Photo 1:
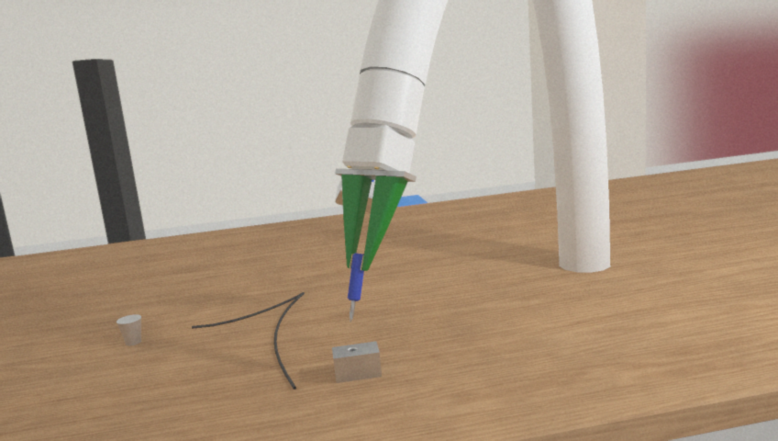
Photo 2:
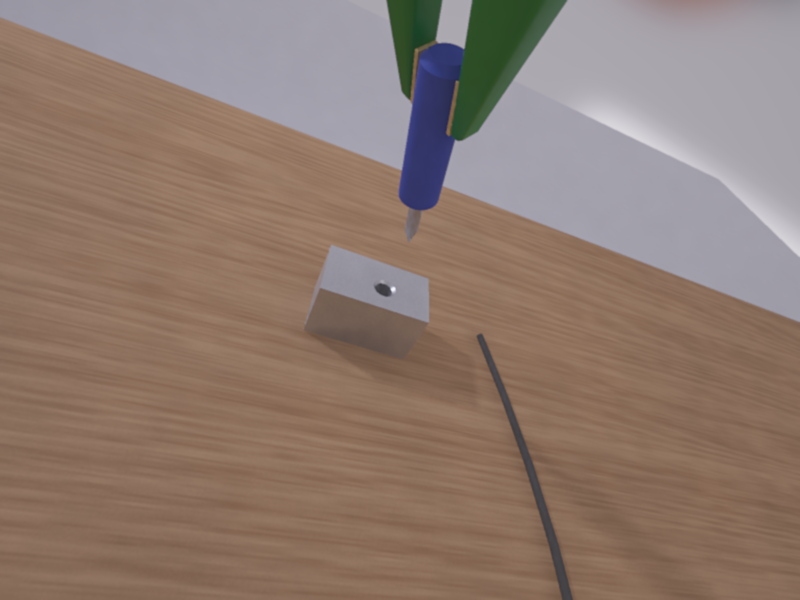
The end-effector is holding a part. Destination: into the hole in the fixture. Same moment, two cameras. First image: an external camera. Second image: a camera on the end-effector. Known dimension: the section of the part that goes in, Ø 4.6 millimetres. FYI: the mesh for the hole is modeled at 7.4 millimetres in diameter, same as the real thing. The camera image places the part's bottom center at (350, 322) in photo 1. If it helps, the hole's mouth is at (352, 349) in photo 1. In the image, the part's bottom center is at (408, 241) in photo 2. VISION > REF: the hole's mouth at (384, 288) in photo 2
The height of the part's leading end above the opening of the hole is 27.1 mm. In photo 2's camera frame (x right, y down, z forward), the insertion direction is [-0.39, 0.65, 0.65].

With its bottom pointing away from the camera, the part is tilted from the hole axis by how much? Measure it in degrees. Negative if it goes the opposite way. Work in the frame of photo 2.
19
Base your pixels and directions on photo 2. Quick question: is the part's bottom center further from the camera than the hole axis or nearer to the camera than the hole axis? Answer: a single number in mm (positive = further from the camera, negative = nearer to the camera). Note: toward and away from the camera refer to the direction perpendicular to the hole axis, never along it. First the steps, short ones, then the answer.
Photo 2: bottom at (408, 241), hole at (384, 288)
Photo 1: bottom at (350, 322), hole at (352, 349)
Let g be the gap along the axis, d the offset away from photo 2's camera, and s the offset to the right in photo 2
s ≈ -0.4 mm
In photo 2 it looks 18.9 mm out along the axis: 0.76 g + 0.65 d = 18.9
In photo 1 it looks 25.7 mm out along the axis: 0.91 g - 0.4 d + 0.09 s = 25.7
Solving: g = 27.1 mm, d = -2.6 mm
=> -2.6
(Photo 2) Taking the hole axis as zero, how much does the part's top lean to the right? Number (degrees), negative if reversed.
-10
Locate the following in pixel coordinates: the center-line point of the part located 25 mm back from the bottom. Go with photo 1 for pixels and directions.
(354, 296)
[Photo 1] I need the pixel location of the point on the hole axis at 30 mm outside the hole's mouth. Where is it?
(349, 320)
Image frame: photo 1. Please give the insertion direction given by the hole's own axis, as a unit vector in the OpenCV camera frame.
[0.09, 0.97, 0.24]
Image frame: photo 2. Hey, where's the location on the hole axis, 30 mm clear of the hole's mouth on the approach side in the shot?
(414, 231)
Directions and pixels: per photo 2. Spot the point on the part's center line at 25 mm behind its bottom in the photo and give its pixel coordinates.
(419, 190)
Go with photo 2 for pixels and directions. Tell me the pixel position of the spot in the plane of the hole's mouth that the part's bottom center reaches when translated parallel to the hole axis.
(381, 291)
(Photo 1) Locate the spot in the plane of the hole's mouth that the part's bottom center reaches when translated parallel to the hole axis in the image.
(353, 348)
